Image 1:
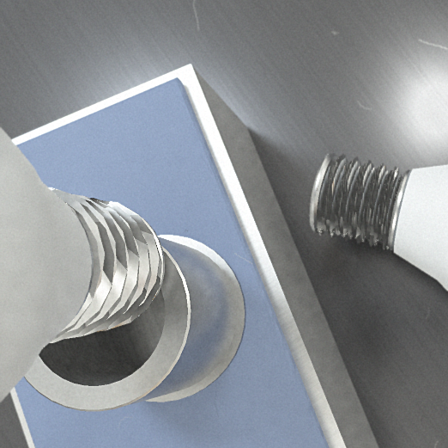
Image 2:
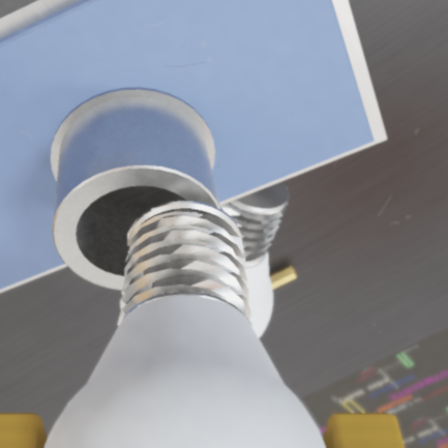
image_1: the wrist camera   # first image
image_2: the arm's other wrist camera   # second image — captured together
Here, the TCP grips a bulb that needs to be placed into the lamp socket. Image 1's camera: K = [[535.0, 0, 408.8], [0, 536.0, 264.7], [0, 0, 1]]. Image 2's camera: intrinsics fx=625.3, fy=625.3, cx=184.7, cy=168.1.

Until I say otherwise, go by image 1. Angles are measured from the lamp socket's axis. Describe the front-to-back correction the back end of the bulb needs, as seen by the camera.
Leaning away from the camera

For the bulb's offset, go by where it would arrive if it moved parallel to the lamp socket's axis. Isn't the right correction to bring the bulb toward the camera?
No

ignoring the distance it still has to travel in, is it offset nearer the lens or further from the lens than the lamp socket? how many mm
nearer the lens, 0.7 mm
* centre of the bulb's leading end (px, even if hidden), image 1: (104, 265)
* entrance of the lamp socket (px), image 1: (97, 315)
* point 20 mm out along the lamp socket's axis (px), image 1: (22, 314)
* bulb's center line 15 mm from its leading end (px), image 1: (54, 265)
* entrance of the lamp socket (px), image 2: (139, 234)
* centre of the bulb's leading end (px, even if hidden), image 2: (185, 240)
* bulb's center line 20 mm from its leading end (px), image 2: (185, 314)
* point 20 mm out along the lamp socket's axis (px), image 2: (143, 305)
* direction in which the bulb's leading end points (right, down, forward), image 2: [0.00, -0.63, 0.77]
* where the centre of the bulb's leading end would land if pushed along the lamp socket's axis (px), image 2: (184, 236)
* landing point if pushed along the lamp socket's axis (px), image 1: (108, 265)

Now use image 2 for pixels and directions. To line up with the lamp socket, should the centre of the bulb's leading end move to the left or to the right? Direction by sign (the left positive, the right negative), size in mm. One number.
9.9

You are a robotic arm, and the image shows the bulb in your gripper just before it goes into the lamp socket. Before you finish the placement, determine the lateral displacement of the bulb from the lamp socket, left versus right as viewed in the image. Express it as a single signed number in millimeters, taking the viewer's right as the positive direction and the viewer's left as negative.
+9.9 mm
